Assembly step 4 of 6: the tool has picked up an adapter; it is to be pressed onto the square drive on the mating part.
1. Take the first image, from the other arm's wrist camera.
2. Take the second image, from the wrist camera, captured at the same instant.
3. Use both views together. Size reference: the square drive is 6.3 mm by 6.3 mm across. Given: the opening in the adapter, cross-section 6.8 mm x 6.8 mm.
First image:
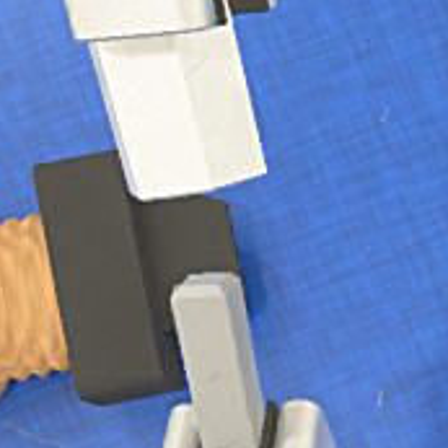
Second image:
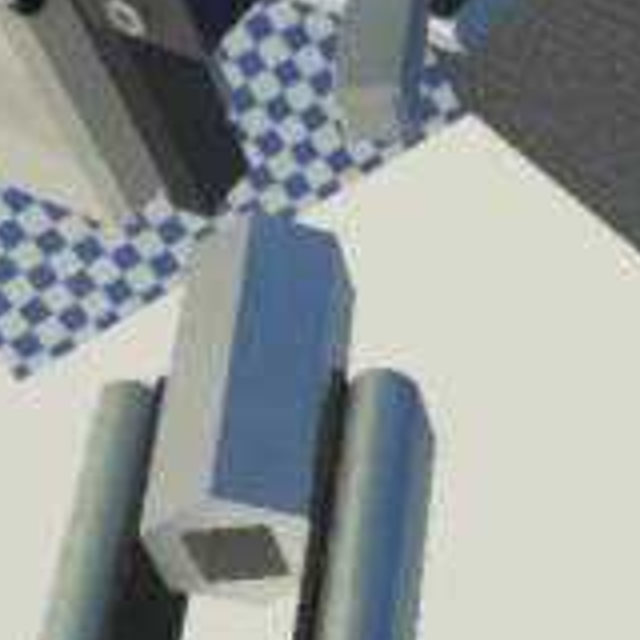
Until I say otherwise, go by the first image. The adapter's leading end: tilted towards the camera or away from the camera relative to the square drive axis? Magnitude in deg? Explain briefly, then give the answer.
If it were straight, the adapter would be seen about 79° from end-on
It's seen about 84° from end-on
Its rear end leans 84 - 79 = 5° away from the camera, so its leading end points towards the camera
So: 5° towards
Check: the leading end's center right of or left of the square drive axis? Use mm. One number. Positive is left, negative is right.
-1.3
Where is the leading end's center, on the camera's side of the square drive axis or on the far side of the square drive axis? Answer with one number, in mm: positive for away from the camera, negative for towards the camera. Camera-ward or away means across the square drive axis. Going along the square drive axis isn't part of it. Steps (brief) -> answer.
The first image: leading end at (198, 185), square drive at (204, 279)
The second image: leading end at (275, 267), square drive at (372, 122)
Let g be the gap along the axis, d the offset away from the first image's camera, and s the offset to the right in the first image
s ≈ 1.3 mm
In the first image it looks 9.0 mm out along the axis: 0.96 g + 0.27 d = 9.0
In the second image it looks -6.4 mm across the axis (right is positive): 0.78 d + 0.63 s = -6.4
Solving: g = 12.0 mm, d = -9.3 mm
So: -9.3
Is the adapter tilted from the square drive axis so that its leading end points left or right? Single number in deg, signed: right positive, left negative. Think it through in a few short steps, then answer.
Leading end at (198, 185)
10 mm back along its center line: (171, 80)
If it were straight, that would be at (178, 79)
The difference has a component of 6.7 px left
At about 10.83 px/mm, that's 6.7 / 10.83 = 0.6 mm
Its rear end leans asin(0.6 / 10) = 3° that way, so its leading end points right
So: 3
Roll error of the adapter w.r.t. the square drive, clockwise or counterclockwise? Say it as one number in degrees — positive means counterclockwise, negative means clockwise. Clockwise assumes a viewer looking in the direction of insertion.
-1
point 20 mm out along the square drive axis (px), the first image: (166, 91)
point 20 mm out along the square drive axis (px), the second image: (348, 302)
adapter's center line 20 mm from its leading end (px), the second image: (250, 448)
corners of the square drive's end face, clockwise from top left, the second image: (335, 103), (395, 98), (409, 141), (351, 145)
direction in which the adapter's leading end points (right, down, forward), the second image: [-0.06, -0.78, 0.62]
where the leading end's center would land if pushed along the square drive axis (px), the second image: (293, 163)
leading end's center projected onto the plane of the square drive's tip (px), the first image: (221, 302)
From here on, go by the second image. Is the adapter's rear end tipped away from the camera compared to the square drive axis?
no
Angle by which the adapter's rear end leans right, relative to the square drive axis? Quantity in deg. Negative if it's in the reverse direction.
2
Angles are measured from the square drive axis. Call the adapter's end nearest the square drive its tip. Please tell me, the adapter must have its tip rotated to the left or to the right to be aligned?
To the right.
